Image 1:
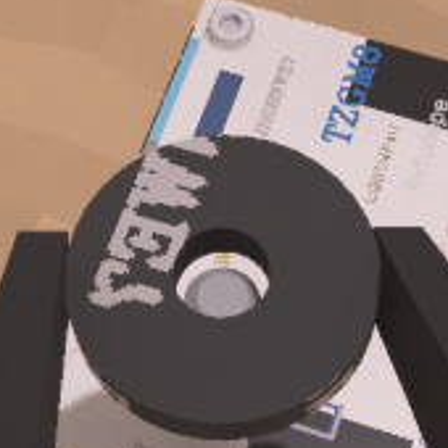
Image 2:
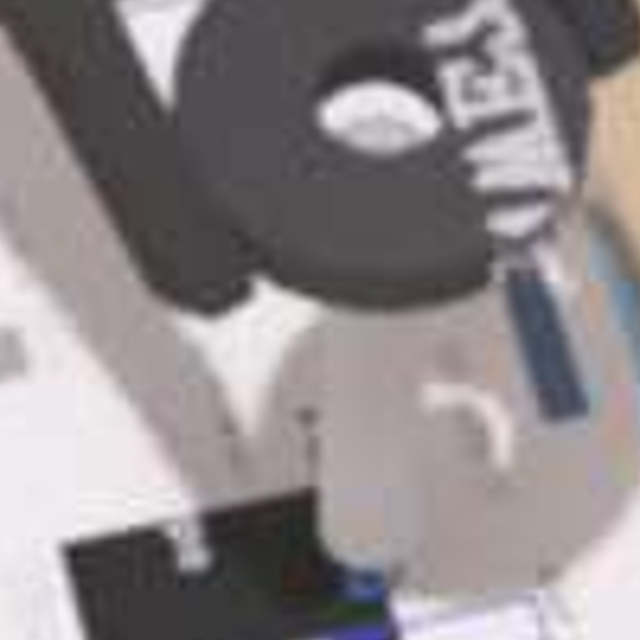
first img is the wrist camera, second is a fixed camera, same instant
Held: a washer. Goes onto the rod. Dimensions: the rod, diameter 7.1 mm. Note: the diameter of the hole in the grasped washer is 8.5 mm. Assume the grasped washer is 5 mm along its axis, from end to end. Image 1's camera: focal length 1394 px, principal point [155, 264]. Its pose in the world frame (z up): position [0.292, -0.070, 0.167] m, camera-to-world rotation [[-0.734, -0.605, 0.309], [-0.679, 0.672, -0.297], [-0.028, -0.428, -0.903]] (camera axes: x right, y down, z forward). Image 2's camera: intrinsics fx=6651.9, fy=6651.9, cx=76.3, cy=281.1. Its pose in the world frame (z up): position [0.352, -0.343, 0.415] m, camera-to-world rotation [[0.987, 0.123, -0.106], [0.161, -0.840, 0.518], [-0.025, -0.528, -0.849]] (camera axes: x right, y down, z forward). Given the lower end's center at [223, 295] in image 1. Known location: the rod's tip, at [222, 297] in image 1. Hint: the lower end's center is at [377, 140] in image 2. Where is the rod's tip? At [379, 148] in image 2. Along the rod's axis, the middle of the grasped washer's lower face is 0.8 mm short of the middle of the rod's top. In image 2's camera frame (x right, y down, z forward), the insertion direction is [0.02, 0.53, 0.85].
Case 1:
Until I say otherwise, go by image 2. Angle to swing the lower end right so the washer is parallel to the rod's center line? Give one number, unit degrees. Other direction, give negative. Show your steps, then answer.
Lower end at [377, 140]
10 mm back along its center line: [385, 50]
If it were straight, that would be at [379, 54]
The difference has a component of 5.9 px right
At about 15.78 px/mm, that's 5.9 / 15.78 = 0.4 mm
Its rear end leans asin(0.4 / 10) = 2° that way, so its lower end points left
Answer: 2
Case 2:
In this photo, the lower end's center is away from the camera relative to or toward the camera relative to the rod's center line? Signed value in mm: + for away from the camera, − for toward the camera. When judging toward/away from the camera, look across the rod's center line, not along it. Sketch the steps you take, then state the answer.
Image 2: lower end at [377, 140], rod at [379, 148]
Image 1: lower end at [223, 295], rod at [222, 297]
Let g be the gap along the axis, d the offset away from image 2's camera, and s the offset to the right in image 2
s ≈ -0.1 mm
In image 2 it looks 0.5 mm out along the axis: 0.55 g + 0.84 d = 0.5
In image 1 it looks 0.2 mm out along the axis: 0.41 g - 0.77 d + 0.5 s = 0.2
Solving: g = 0.8 mm, d = 0.1 mm
Answer: 0.1
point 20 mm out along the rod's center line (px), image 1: [226, 190]
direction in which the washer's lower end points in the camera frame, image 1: [0.07, 0.43, 0.90]
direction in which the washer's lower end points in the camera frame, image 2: [-0.01, 0.55, 0.83]
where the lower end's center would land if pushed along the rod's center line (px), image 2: [377, 146]
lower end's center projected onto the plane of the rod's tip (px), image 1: [222, 298]
